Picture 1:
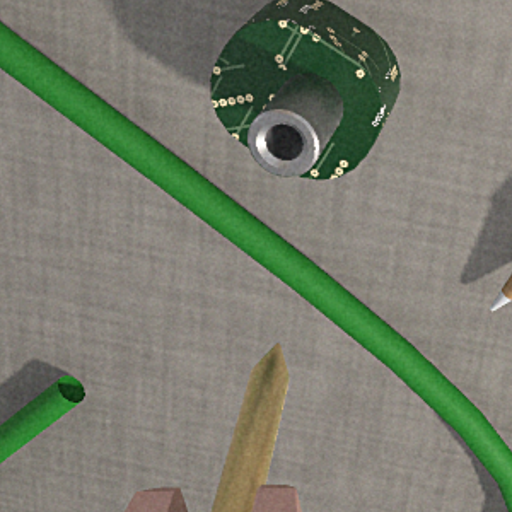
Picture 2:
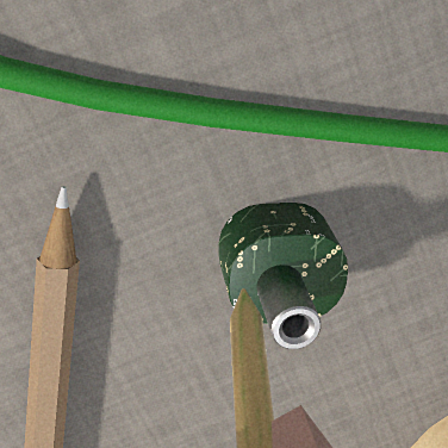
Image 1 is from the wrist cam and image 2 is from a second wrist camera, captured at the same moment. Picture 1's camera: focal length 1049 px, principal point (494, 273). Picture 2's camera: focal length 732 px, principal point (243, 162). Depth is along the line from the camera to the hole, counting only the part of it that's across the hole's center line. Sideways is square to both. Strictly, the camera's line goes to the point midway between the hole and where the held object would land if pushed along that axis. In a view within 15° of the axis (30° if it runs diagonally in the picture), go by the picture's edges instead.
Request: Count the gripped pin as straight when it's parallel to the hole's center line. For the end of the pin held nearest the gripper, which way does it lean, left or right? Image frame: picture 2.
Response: left

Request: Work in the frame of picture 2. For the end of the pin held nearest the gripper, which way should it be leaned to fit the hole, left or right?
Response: right
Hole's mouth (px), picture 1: (282, 144)
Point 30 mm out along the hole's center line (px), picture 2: (340, 440)
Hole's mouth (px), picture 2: (296, 329)
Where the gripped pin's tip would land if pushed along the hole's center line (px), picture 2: (230, 246)
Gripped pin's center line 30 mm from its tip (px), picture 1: (241, 489)
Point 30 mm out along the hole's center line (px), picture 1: (211, 242)
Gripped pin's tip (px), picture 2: (243, 290)
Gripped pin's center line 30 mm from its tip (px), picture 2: (255, 431)

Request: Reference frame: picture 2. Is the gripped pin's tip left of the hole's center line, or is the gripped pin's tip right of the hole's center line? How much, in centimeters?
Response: Left, 0.67 cm

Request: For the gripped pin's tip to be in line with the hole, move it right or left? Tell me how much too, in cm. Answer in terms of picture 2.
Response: Right, 0.67 cm

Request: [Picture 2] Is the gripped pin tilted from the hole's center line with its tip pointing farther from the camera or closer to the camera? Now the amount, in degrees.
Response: Closer, 2 degrees

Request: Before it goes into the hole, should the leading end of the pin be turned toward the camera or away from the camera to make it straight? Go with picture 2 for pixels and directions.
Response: away
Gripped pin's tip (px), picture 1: (277, 345)

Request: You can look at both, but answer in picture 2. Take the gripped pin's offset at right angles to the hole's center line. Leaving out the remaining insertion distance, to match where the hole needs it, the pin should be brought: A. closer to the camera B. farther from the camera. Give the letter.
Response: B
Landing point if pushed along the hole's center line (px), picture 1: (304, 292)
